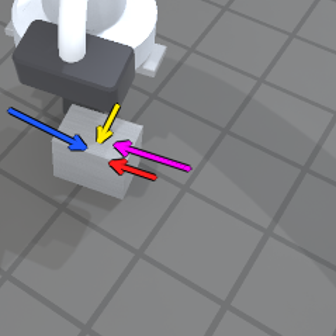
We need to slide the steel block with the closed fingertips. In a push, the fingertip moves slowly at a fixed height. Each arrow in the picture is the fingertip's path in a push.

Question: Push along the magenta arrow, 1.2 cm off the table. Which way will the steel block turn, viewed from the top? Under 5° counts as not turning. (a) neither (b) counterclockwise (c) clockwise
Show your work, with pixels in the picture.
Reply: The push goes from (188, 168) to (116, 145).
In the picture, it goes mostly left.
The center of mass is at (97, 151). Projected to the push's height, it's at (97, 157).
The push's line passes above the center of mass.
Pushing left, above the center of mass, turns it counterclockwise.
Answer: b
